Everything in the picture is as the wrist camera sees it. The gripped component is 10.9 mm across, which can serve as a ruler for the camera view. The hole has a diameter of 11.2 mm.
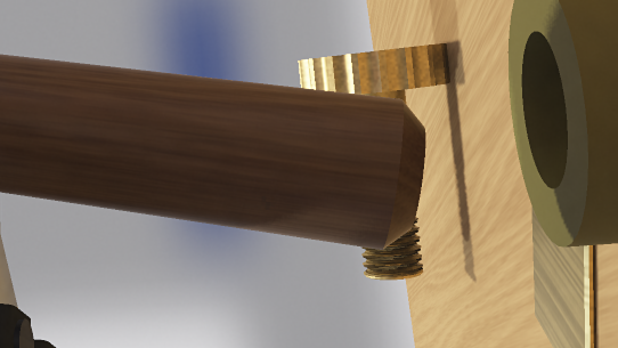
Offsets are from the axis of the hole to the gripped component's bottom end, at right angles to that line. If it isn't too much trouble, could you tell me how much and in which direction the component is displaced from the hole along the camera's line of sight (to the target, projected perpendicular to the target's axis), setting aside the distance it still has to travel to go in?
1.6 mm toward the camera
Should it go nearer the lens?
No
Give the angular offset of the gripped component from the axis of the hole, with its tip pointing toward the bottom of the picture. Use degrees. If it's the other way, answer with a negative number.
13
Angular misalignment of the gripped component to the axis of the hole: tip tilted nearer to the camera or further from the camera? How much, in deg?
Nearer, 1°
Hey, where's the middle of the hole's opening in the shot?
[543, 109]
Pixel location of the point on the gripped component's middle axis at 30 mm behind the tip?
[15, 125]
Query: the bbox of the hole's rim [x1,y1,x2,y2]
[521, 31, 567, 188]
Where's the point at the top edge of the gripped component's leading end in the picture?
[423, 126]
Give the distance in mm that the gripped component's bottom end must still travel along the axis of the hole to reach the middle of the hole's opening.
9.1 mm
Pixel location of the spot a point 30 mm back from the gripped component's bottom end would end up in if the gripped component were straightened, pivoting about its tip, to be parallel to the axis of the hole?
[11, 213]
